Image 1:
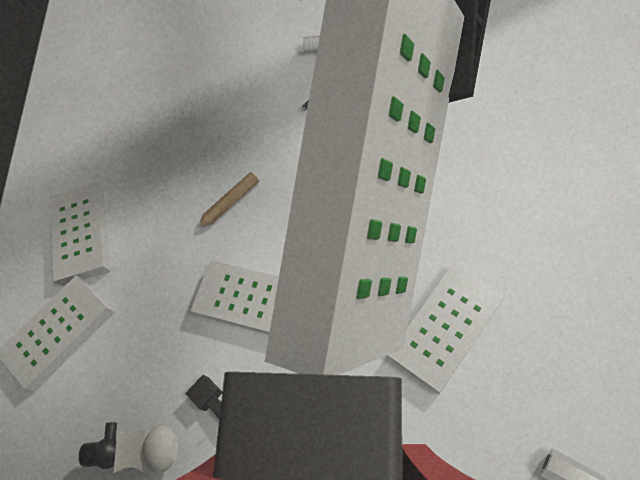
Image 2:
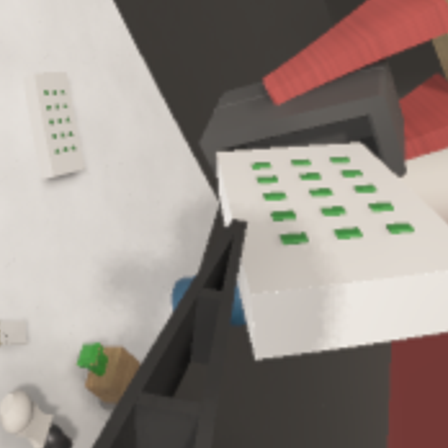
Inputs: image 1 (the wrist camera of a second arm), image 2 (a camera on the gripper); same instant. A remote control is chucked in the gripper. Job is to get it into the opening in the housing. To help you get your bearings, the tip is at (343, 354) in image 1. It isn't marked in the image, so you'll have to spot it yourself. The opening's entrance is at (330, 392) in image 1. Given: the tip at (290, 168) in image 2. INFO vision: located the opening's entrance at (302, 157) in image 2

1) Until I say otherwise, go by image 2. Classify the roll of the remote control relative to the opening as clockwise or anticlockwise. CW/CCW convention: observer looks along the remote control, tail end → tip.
Clockwise

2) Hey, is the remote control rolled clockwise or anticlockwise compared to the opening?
Clockwise

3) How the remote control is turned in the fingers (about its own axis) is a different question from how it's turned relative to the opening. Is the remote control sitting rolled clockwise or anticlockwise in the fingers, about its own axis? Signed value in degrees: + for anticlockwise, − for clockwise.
13

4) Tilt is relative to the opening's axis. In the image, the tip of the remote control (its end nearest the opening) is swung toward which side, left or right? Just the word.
left

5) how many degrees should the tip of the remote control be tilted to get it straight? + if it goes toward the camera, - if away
+21°

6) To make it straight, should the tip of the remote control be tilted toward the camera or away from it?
The tip should be tilted 21° toward the camera.

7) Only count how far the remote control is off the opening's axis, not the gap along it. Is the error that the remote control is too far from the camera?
No
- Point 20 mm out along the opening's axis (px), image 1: (333, 303)
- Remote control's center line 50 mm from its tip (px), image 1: (382, 133)
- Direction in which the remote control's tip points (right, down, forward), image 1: [-0.17, 0.98, 0.05]
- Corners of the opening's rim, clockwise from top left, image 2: (224, 152), (367, 118), (381, 163), (243, 192)
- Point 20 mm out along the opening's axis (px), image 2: (293, 196)
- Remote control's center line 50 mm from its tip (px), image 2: (329, 234)
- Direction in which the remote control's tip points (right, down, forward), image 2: [-0.28, -0.38, 0.88]
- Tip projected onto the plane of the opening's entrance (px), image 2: (294, 152)
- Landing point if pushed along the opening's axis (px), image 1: (341, 394)

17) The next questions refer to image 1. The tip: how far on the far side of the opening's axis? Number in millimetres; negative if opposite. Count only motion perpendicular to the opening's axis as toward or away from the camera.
1.6

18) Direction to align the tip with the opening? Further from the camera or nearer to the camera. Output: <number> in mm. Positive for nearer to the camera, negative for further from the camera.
1.6
